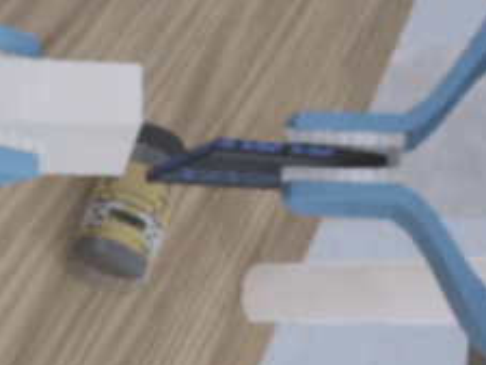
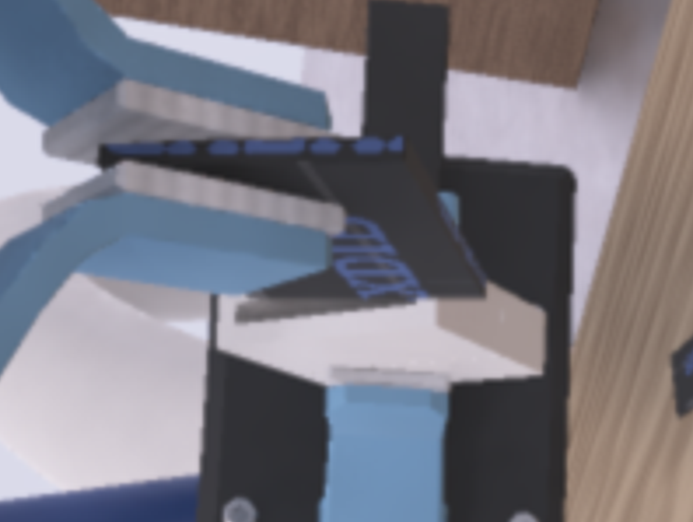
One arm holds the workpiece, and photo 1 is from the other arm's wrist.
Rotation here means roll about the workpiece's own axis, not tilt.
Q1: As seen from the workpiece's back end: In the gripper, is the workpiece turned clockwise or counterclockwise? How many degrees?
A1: clockwise, 2 degrees
